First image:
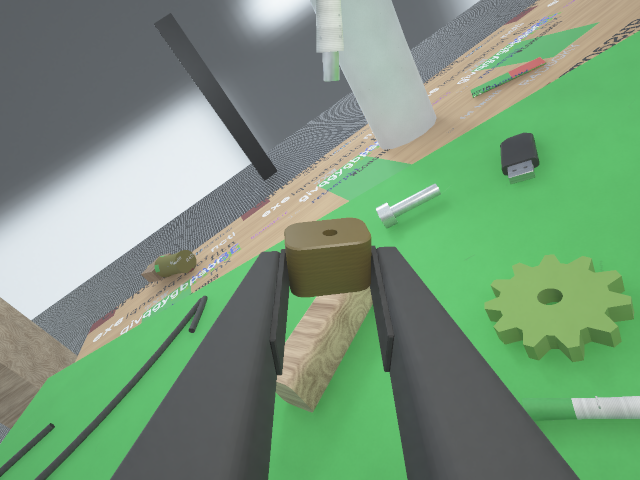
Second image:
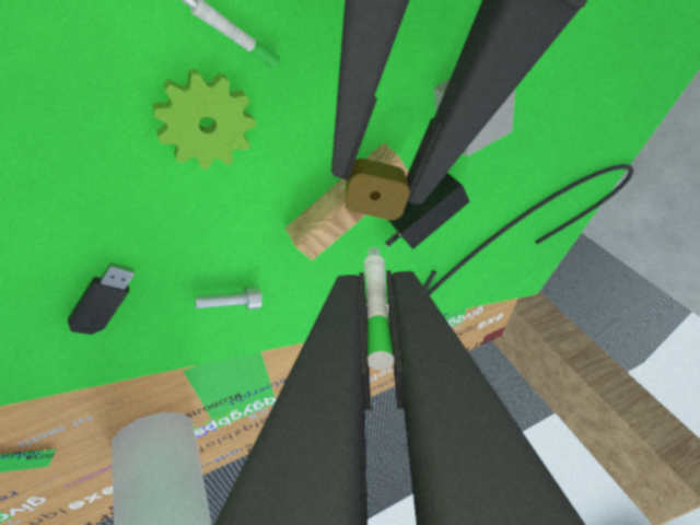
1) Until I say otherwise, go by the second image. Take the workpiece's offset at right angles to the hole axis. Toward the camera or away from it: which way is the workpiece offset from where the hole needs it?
Toward

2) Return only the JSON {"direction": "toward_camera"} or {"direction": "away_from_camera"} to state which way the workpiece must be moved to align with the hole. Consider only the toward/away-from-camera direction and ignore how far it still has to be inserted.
{"direction": "away_from_camera"}

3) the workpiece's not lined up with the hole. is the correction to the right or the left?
to the right
